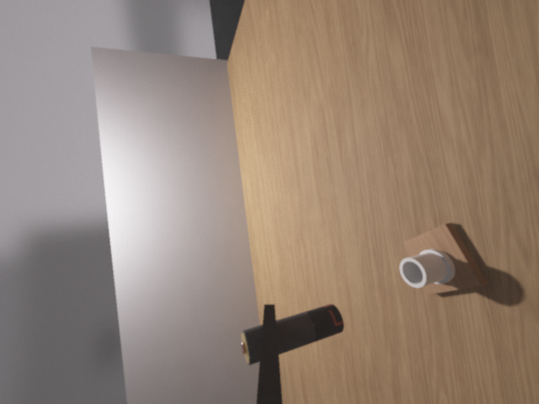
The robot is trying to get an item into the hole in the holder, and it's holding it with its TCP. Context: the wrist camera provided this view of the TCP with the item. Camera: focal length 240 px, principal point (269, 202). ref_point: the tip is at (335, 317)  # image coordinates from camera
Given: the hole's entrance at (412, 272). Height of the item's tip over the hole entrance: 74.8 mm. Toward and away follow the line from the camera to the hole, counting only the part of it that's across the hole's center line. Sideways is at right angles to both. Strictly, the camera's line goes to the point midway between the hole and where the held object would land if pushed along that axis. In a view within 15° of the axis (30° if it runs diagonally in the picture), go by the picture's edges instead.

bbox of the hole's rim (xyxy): [402, 261, 422, 284]
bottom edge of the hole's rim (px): (418, 283)
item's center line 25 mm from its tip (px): (293, 331)
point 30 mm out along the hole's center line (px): (378, 282)
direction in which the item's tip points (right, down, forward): [0.93, -0.11, 0.35]
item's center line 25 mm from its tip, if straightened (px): (293, 331)
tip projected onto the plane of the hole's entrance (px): (433, 285)
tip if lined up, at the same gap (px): (320, 299)
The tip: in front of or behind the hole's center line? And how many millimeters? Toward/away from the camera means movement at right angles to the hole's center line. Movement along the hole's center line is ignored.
in front, 10.4 mm
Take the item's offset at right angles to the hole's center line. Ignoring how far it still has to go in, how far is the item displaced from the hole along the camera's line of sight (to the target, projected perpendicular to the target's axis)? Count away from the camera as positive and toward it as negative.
-10.4 mm
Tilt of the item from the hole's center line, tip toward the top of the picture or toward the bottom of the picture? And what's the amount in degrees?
0°
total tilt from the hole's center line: 0°
